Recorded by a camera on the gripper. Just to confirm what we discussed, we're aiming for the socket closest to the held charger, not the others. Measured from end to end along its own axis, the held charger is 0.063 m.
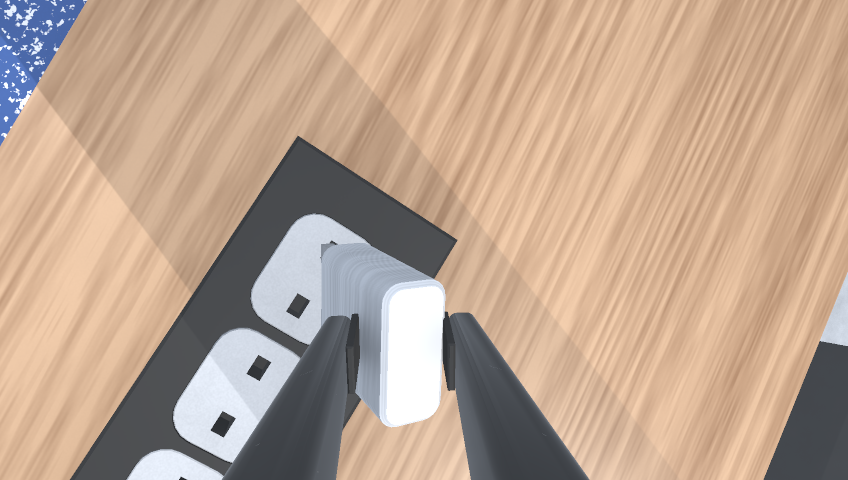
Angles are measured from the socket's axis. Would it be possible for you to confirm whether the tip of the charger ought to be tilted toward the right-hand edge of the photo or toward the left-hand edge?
It ought to be tilted toward the right-hand edge.
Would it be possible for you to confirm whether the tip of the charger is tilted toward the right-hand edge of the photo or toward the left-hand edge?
It is tilted toward the left-hand edge.
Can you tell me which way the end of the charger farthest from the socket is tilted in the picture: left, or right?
Right
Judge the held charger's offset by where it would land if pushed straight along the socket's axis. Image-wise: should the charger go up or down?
Up
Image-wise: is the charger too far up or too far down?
Too far down
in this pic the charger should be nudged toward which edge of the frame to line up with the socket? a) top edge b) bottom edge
a
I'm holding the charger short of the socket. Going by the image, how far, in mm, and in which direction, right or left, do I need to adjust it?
3.1 mm, left
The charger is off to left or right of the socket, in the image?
Right
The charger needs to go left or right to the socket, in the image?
Left
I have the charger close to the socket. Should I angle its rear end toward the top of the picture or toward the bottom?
Top
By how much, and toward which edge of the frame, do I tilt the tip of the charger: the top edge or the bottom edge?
12° toward the bottom edge
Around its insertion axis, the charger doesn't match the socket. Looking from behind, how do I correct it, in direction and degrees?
Clockwise by 35°
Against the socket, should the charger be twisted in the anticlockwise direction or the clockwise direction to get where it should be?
clockwise
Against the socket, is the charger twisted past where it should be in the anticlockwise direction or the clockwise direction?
anticlockwise
